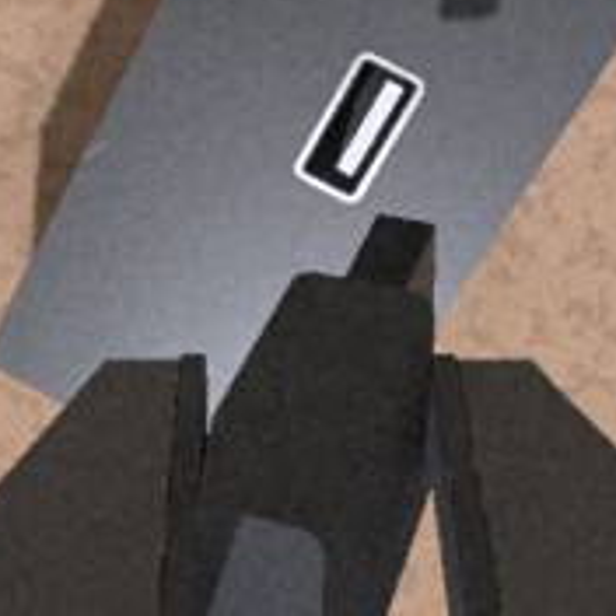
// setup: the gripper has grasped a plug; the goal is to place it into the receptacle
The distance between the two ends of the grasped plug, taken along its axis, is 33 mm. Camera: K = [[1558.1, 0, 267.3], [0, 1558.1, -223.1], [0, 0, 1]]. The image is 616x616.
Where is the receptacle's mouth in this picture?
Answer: (358, 128)
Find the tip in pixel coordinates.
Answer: (405, 290)
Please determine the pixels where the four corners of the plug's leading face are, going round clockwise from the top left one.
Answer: (377, 211), (437, 221), (432, 368), (373, 356)
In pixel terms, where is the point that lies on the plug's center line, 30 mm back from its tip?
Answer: (275, 575)
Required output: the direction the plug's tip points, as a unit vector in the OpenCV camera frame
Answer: [0.32, -0.23, 0.92]
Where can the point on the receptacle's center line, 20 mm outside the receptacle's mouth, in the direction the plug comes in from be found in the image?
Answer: (319, 273)
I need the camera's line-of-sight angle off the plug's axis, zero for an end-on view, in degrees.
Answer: 34 degrees
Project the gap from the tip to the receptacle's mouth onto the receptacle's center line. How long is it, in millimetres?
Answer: 15.8 mm
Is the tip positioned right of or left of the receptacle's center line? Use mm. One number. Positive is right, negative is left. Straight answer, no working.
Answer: +6.2
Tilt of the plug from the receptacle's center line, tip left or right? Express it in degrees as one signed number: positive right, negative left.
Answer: +8
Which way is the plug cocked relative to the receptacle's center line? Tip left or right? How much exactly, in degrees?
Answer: right, 8 degrees
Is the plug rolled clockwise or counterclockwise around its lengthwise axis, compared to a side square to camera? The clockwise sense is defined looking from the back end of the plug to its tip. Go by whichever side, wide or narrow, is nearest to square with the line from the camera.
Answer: counterclockwise
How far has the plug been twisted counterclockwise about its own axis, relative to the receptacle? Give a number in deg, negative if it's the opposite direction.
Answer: +26
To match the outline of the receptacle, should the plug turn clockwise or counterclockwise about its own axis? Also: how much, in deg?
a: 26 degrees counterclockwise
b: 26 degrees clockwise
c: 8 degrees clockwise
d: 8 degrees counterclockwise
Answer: b
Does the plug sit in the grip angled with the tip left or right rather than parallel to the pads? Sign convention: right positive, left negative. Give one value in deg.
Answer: +19
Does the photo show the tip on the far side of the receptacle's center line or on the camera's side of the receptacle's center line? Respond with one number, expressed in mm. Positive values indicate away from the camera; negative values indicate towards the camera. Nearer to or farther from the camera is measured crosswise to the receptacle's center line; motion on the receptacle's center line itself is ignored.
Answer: +2.6
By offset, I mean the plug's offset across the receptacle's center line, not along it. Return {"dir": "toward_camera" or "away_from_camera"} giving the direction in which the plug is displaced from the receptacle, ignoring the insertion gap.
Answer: {"dir": "away_from_camera"}
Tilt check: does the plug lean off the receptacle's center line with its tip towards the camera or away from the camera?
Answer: away
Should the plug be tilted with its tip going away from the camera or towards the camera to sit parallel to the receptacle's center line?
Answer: towards
